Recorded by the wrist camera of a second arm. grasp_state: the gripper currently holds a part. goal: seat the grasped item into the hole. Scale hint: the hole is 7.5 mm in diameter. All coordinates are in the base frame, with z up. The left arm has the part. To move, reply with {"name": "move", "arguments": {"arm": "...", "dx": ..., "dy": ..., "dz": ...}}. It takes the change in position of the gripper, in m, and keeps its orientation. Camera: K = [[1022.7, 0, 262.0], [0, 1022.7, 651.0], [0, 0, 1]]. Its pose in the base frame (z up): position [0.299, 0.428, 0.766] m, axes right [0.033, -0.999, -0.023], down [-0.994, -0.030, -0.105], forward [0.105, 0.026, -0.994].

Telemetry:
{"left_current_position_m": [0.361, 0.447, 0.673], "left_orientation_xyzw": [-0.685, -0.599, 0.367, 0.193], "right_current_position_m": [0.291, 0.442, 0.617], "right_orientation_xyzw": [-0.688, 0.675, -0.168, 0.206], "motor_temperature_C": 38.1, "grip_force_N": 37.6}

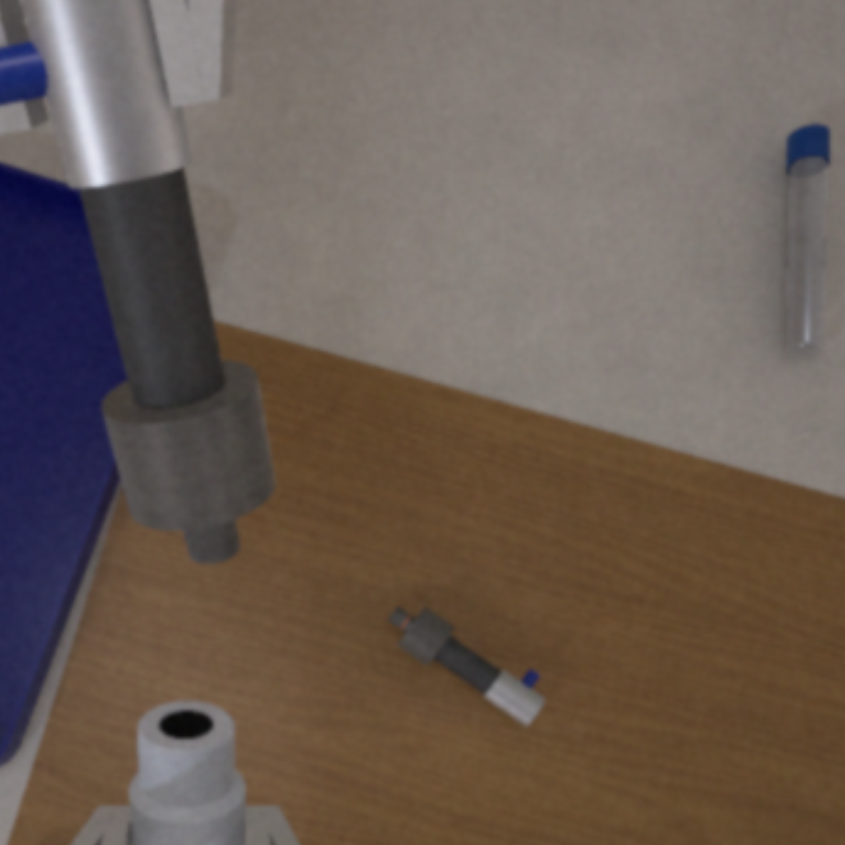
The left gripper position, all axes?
[0.361, 0.447, 0.673]

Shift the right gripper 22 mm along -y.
{"name": "move", "arguments": {"arm": "right", "dx": 0.000, "dy": -0.022, "dz": 0.000}}
